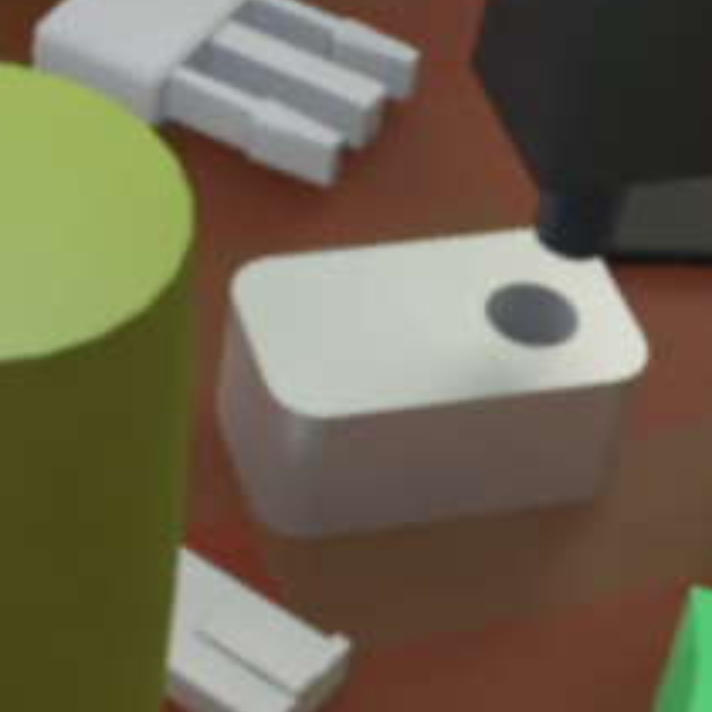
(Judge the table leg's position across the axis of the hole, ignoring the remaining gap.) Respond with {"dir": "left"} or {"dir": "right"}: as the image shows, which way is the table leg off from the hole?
{"dir": "right"}
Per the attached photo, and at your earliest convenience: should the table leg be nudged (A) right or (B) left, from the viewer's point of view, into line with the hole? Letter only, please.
B
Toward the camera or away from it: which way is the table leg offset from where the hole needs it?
Away
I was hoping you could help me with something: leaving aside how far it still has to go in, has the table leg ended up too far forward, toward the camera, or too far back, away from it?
back
